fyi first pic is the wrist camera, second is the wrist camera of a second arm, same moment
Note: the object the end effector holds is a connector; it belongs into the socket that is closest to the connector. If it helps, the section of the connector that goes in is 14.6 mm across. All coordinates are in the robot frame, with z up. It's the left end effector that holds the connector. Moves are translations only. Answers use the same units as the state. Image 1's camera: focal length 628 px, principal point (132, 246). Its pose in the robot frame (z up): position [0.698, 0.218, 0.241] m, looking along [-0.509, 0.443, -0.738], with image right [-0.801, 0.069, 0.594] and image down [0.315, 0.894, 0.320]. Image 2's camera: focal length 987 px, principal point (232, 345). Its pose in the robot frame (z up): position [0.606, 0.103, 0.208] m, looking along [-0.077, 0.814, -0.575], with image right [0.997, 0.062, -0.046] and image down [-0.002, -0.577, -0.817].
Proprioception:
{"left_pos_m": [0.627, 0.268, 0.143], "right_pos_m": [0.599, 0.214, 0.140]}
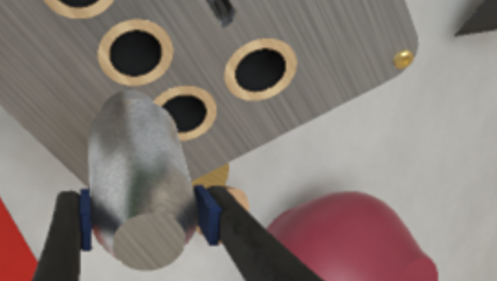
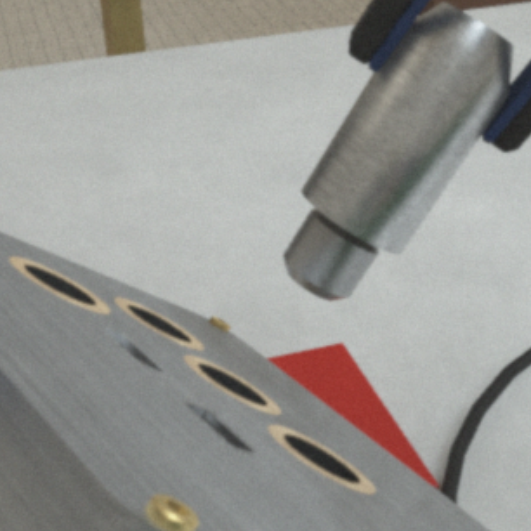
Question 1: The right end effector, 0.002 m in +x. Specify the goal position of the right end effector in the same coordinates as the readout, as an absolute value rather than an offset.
[0.601, 0.214, 0.140]
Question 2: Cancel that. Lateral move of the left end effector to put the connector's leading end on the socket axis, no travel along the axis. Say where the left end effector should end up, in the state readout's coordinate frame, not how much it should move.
[0.624, 0.266, 0.146]
